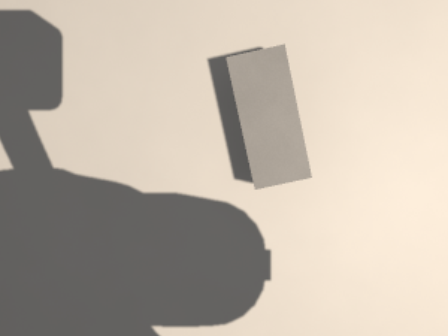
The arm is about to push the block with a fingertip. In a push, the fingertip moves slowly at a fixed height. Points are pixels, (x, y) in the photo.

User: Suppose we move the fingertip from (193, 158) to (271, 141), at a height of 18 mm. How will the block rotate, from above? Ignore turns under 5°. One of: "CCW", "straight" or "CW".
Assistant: CCW

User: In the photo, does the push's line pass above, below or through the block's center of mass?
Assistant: Below it

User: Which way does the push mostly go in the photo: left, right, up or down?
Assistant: right
